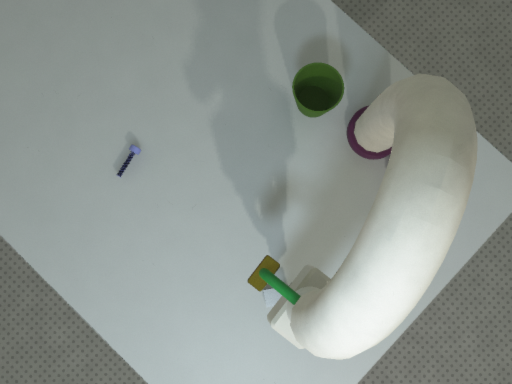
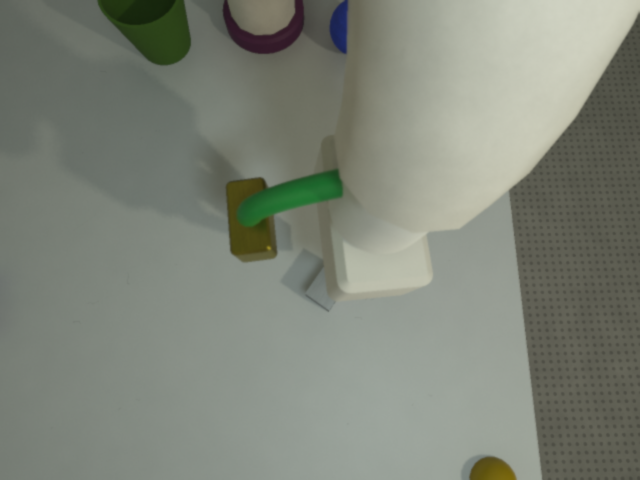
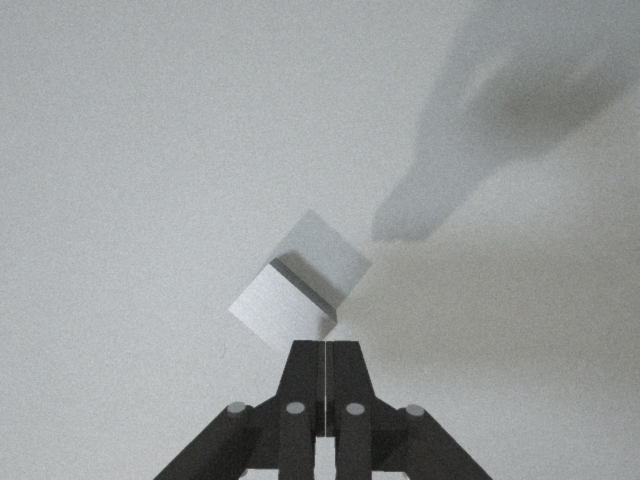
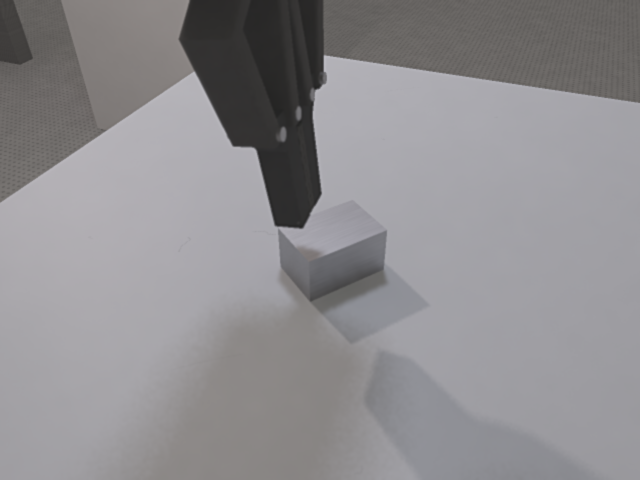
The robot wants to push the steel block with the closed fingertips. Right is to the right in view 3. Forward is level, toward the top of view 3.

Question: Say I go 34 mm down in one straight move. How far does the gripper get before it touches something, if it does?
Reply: About 22 mm
